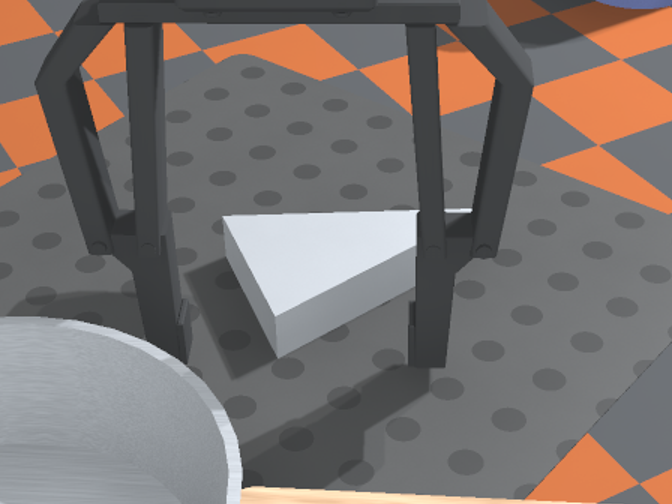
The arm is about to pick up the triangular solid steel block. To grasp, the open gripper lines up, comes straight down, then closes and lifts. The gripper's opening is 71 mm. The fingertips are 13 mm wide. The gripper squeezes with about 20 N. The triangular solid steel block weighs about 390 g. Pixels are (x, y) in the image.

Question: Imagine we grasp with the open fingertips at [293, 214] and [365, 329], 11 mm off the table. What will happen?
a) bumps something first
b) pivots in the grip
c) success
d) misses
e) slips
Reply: c
